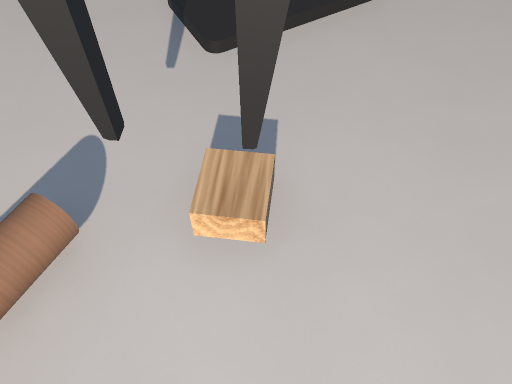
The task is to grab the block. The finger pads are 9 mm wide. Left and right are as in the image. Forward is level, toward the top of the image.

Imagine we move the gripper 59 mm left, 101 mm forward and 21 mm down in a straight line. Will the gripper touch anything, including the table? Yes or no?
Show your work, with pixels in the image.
Path of the gripper's tip: (182, 137) to (94, 25)
Height above the table: 38 mm to 17 mm
Nothing is in the way.
Answer: No
